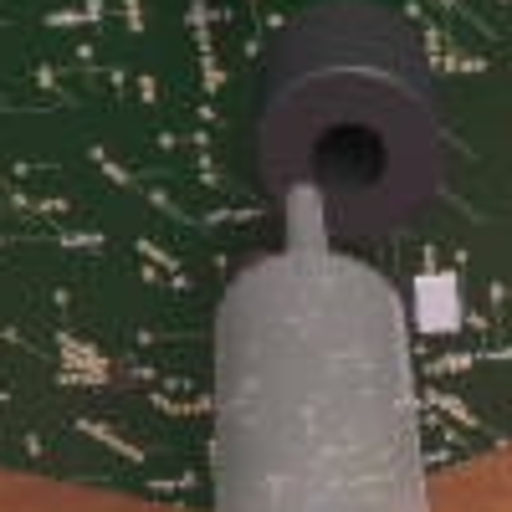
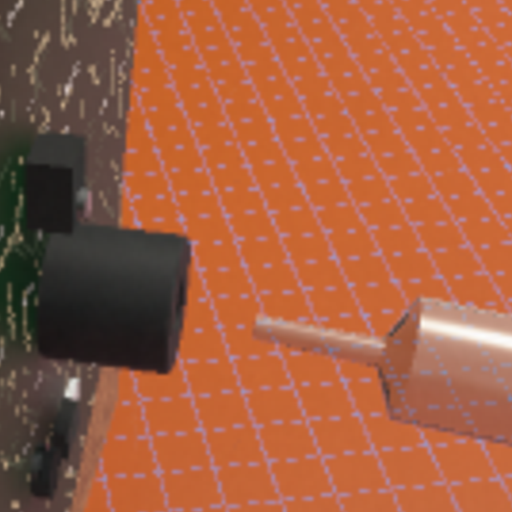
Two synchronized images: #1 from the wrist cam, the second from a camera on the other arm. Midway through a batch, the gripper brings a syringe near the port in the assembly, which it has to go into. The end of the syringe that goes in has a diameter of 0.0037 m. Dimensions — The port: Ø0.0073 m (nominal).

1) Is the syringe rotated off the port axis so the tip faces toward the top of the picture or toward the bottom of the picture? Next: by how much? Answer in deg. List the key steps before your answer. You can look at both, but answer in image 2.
Tip at [254, 326]
20 mm back along its center line: [415, 360]
If it were straight, that would be at [419, 348]
The difference has a component of 13.1 px toward the bottom of the picture
At about 8.23 px/mm, that's 13.1 / 8.23 = 1.6 mm
Its rear end leans asin(1.6 / 20) = 5° that way, so its tip points toward the top of the picture
Answer: Up, 5°
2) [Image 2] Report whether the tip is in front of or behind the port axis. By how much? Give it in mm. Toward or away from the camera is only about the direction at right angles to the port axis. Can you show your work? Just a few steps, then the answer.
Image 2: tip at [254, 326], port at [179, 305]
Image 1: tip at [303, 198], port at [349, 158]
Let g be the gap along the axis, d the offset away from image 2's camera, and s the offset downward in image 2
s ≈ 1.5 mm
In image 2 it looks 9.5 mm out along the axis: 0.99 g + 0.1 d = 9.5
In image 1 it looks -4.3 mm across the axis (right is positive): 0.82 d - 0.58 s = -4.3
Solving: g = 10.0 mm, d = -4.2 mm
Answer: In front, 4.2 mm
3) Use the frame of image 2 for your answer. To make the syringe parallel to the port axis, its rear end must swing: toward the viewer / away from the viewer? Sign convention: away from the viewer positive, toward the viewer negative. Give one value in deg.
-5
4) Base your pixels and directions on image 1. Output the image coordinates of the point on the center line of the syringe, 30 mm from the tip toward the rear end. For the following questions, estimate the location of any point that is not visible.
[316, 421]
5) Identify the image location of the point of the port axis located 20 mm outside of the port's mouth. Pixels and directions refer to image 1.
[355, 265]
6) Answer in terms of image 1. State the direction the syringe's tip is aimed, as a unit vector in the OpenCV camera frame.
[-0.10, -0.73, 0.68]
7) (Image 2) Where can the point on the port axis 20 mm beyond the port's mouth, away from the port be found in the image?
[337, 325]
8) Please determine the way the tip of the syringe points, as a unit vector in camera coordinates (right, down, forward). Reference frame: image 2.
[-0.97, -0.21, 0.09]
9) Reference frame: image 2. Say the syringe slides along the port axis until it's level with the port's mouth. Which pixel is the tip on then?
[174, 316]
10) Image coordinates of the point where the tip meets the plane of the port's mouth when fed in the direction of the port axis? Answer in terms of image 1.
[303, 148]
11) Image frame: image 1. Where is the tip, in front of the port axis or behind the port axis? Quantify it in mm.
In front, 1.1 mm
